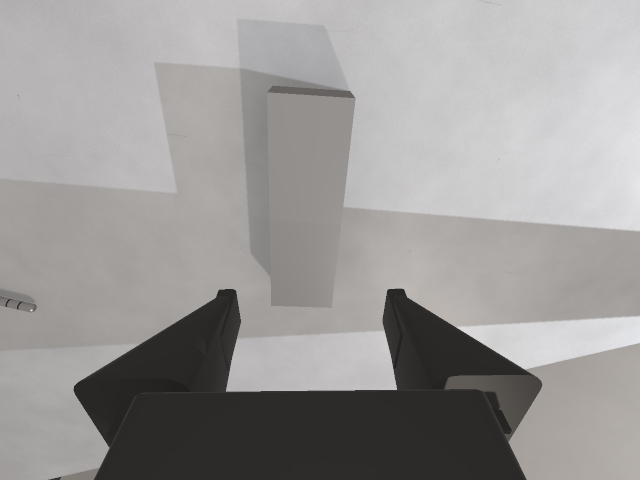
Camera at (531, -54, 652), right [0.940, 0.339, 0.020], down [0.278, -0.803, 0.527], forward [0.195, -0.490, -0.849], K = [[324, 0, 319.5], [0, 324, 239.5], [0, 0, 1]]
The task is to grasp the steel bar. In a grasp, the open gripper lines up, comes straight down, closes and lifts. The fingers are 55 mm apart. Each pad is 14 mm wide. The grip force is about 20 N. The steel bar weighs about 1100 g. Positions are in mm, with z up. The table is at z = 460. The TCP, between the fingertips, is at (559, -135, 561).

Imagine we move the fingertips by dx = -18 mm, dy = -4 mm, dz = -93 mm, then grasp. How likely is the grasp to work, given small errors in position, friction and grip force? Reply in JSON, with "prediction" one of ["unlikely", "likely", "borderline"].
{"prediction": "unlikely"}

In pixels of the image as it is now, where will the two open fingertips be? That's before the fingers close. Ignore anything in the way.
(237, 198) and (326, 198)

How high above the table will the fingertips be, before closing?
8 mm

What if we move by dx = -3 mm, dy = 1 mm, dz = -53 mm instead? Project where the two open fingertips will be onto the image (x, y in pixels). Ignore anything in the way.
(253, 231) and (360, 231)

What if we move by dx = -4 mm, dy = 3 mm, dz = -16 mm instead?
(237, 271) and (370, 271)

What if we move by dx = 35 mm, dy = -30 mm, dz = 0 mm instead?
(301, 372) and (424, 371)

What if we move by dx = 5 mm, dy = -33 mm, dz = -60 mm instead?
(255, 276) and (348, 276)
